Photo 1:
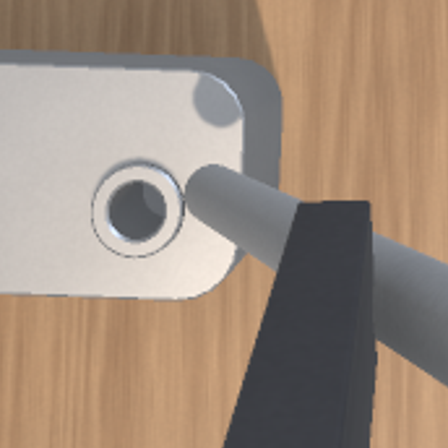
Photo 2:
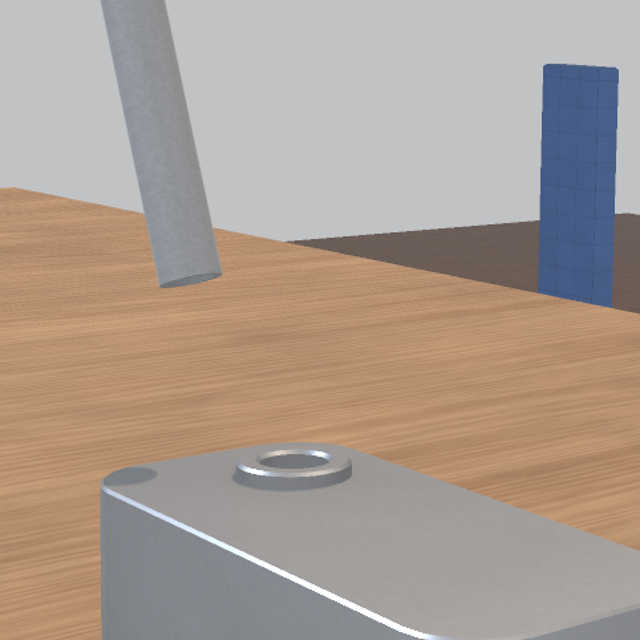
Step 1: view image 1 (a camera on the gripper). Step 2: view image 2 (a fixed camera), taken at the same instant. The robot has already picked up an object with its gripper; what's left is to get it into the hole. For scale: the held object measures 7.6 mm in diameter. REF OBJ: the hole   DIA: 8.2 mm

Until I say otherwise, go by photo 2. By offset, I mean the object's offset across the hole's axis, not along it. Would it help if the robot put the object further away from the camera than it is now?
No
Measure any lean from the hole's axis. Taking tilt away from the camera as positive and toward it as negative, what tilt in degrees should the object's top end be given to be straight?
-17°
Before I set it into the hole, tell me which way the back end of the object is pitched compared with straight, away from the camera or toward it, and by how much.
Away from the camera by 17°
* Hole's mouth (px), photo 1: (136, 211)
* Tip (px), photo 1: (212, 193)
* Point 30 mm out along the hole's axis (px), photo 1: (83, 245)
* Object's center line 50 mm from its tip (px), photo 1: (301, 242)
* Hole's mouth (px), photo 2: (294, 458)
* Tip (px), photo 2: (191, 280)
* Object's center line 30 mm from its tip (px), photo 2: (141, 43)
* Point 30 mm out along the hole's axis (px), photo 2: (295, 208)
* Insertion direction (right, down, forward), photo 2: [-0.03, 0.99, 0.14]
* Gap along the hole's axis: 20 mm
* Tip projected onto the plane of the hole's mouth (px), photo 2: (191, 441)
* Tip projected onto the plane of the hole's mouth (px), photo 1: (235, 175)
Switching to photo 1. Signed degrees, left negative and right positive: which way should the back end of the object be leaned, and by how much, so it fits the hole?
-20°
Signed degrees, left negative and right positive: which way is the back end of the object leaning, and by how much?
+20°
